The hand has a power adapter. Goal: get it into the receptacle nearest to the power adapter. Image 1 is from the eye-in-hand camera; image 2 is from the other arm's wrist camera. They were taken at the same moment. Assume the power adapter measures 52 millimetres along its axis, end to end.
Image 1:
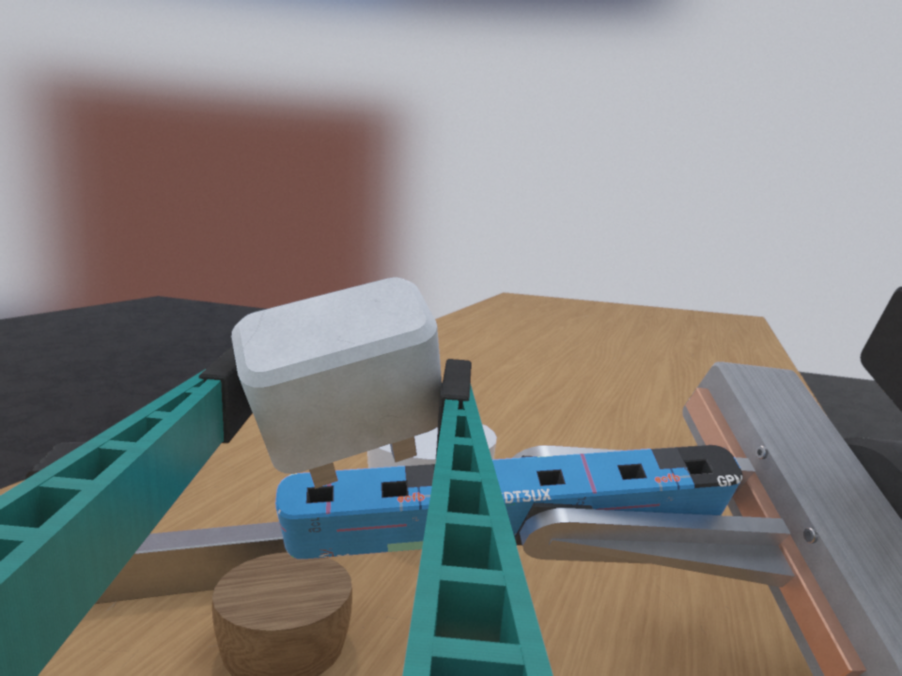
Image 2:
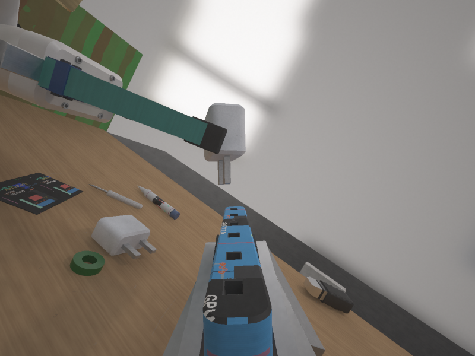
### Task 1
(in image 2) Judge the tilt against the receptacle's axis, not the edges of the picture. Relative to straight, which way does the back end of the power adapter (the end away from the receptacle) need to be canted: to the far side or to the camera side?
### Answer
Camera side
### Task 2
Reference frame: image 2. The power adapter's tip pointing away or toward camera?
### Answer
toward
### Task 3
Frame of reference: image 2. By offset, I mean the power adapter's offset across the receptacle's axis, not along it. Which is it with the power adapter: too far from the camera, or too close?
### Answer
Too close to the camera, 2.9 mm.
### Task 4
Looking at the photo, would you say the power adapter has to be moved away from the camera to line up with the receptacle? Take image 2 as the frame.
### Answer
Yes
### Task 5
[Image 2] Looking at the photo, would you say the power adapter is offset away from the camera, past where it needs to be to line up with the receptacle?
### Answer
No
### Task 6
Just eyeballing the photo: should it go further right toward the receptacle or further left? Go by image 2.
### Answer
It should go further right.
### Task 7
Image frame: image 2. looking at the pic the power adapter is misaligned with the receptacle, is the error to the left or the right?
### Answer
to the left
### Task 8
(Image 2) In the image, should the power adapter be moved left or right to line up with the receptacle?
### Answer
Right
